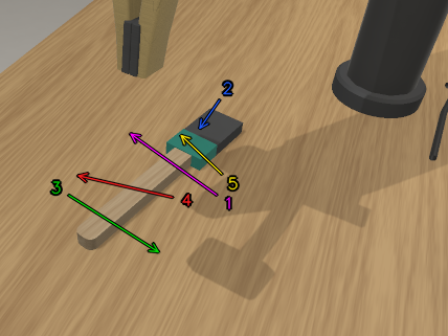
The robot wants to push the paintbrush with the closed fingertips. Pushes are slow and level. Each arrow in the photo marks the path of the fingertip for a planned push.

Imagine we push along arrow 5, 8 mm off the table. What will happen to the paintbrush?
It slides, and turns counterclockwise by about 25° (seen from above).
